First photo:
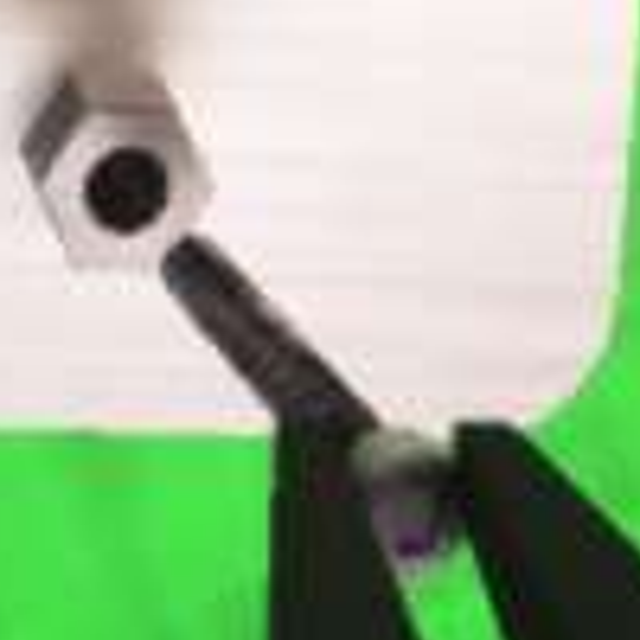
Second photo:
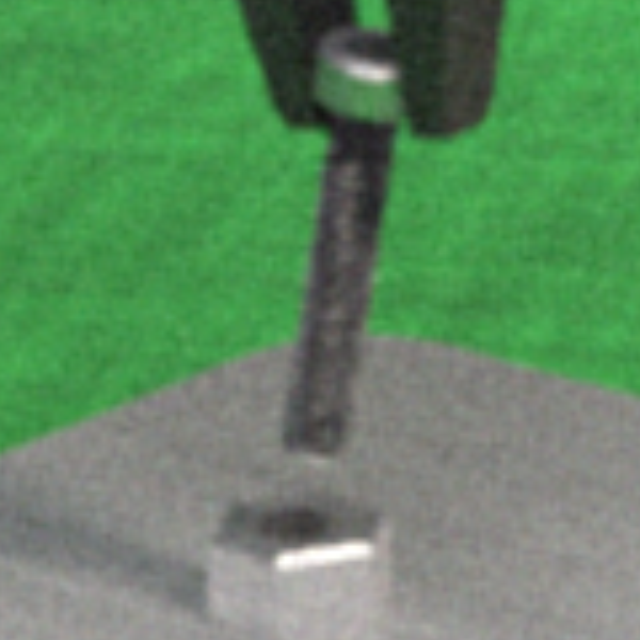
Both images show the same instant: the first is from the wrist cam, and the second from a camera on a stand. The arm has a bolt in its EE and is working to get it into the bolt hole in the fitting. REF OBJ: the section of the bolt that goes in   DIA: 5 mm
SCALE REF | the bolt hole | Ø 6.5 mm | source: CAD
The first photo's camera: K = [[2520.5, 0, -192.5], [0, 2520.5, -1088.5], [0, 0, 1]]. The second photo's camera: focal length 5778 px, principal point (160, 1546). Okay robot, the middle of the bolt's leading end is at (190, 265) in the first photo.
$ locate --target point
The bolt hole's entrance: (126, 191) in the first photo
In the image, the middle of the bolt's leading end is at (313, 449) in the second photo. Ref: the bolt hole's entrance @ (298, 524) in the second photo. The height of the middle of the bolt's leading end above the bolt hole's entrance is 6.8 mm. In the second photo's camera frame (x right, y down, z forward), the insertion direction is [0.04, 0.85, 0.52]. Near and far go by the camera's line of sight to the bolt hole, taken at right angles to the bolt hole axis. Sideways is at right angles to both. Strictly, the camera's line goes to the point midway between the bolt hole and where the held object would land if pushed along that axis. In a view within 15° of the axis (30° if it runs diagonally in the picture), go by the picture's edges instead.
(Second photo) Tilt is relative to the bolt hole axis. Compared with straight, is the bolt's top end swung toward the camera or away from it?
The top end is swung toward the camera.
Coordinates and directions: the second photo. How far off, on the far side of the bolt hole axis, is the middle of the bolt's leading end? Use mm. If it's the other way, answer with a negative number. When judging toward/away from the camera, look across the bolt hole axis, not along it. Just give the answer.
-3.4
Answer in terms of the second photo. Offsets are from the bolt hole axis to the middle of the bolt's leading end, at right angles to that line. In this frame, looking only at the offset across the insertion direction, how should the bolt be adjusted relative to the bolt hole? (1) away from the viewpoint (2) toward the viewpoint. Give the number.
1
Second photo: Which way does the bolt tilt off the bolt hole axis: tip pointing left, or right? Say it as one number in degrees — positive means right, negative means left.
-9
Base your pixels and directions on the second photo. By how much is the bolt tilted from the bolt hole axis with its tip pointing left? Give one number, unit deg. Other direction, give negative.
9
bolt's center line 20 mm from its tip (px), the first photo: (333, 427)
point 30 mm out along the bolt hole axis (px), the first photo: (238, 438)
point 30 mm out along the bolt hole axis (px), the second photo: (287, 110)
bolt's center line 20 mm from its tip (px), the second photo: (354, 186)
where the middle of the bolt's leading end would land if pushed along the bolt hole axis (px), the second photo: (315, 541)
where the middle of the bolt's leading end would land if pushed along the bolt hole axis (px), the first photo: (166, 215)
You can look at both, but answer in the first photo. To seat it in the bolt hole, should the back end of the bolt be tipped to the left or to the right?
left
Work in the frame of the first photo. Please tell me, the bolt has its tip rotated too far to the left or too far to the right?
Too far to the left.
